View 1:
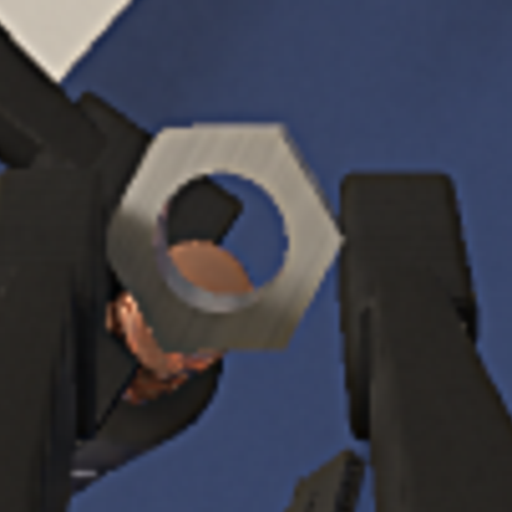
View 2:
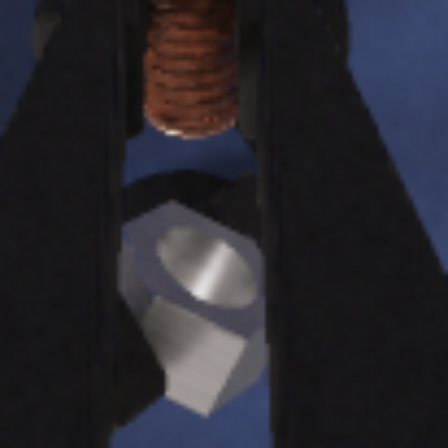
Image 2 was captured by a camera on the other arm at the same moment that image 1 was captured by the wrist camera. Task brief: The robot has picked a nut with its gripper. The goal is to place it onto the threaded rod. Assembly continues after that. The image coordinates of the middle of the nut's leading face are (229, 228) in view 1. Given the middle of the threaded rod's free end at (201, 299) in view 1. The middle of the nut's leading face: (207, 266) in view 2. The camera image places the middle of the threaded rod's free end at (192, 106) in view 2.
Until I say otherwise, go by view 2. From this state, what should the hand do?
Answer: Swing the nut's tail end 25° right and 5° farther from the camera, pivoting on its leading end. Shift the nut 1.4 mm left and 2.7 mm farther from the camera. Then guide it straight on.
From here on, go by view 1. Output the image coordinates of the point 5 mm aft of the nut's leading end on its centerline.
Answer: (224, 236)
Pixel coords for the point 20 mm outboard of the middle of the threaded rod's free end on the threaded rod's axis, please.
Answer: (261, 253)
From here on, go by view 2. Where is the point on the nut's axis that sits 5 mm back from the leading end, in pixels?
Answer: (184, 309)
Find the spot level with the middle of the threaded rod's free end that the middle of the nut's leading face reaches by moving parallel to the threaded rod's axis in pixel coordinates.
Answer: (207, 124)
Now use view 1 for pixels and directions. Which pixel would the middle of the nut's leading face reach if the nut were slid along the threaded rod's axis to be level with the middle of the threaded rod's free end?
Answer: (184, 266)
